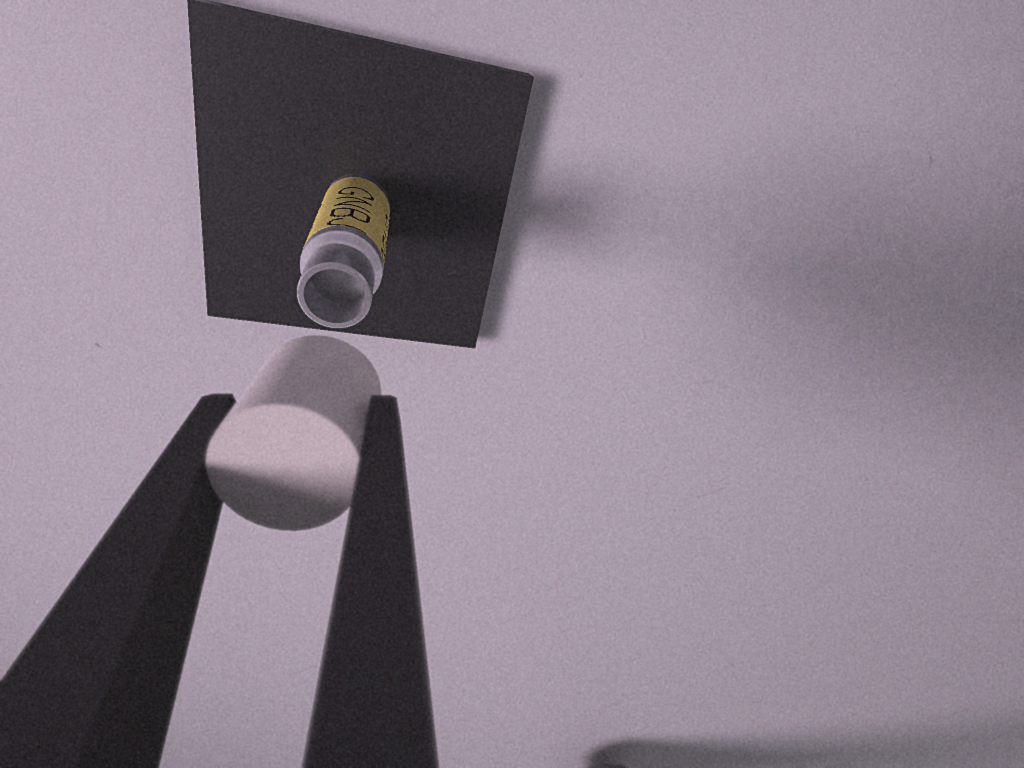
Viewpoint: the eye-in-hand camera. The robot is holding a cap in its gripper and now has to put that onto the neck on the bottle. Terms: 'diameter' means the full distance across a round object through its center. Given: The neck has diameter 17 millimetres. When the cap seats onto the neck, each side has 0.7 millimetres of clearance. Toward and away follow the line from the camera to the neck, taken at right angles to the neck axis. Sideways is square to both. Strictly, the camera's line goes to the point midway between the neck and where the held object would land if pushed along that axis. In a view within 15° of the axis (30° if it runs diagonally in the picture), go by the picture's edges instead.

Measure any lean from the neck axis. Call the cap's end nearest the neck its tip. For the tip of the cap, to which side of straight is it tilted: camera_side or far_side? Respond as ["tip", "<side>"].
["tip", "far_side"]

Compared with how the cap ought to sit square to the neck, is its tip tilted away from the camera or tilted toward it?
Away from the camera

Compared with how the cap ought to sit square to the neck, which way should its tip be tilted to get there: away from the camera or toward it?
Toward it

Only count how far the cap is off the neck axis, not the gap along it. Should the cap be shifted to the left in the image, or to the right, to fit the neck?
It should be shifted to the left.

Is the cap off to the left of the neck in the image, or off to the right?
It's off to the right.

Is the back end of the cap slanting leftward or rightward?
It slants leftward.

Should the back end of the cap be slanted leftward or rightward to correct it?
It should be slanted rightward.

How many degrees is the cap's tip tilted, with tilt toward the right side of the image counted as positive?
5°
